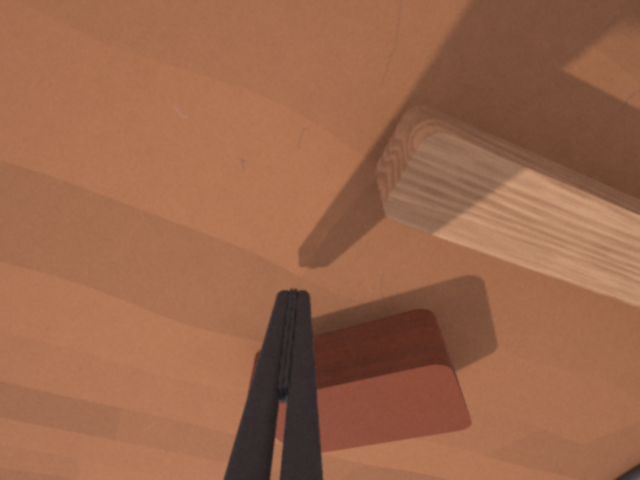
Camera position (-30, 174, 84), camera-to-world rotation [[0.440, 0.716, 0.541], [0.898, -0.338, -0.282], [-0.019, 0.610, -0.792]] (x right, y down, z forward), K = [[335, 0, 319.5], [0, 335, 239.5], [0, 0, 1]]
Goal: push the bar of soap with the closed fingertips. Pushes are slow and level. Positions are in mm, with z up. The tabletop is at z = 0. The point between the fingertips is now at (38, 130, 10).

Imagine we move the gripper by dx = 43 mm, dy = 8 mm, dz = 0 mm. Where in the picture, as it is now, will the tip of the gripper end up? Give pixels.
(367, 360)

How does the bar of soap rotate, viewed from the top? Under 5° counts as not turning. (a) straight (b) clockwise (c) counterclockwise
b

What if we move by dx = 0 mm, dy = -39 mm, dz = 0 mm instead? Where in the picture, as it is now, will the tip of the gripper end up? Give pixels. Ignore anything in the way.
(199, 328)

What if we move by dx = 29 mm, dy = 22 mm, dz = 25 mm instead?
(403, 402)
